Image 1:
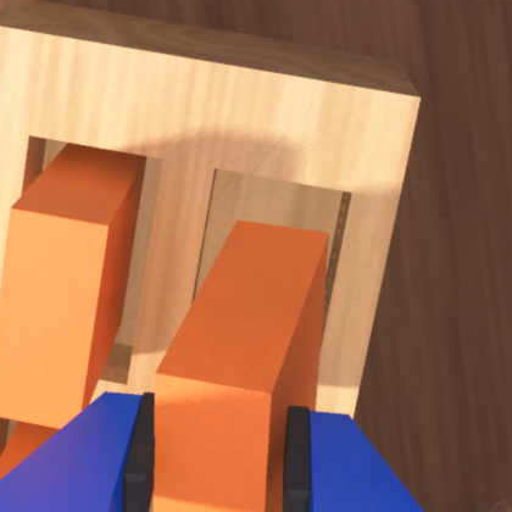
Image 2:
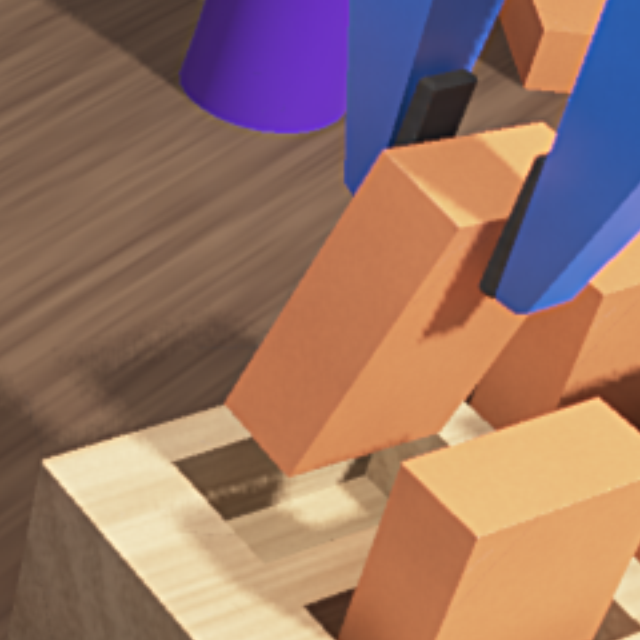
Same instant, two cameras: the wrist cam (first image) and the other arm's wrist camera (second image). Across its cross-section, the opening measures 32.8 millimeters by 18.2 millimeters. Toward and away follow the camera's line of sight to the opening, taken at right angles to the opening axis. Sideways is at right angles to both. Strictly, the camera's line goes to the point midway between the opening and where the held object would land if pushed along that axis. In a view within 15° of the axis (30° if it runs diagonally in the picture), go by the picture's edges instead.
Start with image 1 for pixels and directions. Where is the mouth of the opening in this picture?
[261, 296]
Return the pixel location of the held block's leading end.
[277, 317]
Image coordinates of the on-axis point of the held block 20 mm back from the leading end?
[242, 405]
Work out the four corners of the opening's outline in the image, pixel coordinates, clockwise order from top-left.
[214, 168], [352, 192], [306, 419], [176, 394]
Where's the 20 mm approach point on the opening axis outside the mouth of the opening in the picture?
[256, 355]
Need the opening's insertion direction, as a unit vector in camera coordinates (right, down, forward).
[0.12, -0.22, 0.97]
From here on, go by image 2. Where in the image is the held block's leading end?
[334, 418]
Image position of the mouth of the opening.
[332, 473]
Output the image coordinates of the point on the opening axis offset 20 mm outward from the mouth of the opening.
[378, 335]
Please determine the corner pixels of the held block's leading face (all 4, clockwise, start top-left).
[223, 404], [376, 363], [440, 432], [288, 478]
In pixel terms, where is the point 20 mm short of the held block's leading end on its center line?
[424, 287]
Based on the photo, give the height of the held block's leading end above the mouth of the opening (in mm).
7
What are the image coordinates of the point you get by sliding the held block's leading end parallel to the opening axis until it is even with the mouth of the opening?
[320, 461]
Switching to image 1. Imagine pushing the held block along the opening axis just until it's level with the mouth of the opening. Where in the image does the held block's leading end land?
[277, 299]
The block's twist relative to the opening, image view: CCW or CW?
CCW
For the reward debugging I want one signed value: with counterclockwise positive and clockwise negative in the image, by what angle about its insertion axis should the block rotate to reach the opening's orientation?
-6°
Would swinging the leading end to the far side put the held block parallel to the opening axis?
Yes
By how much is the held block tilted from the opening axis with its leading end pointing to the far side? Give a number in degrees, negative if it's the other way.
-10
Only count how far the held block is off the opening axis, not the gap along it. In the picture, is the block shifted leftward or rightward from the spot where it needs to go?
It's shifted rightward.
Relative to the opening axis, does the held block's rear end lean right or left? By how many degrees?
10° left
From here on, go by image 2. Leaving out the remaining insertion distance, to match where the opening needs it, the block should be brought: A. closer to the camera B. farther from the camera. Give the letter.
A
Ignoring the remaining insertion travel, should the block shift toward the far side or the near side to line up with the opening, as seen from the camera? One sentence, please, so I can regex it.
It should shift toward the near side.
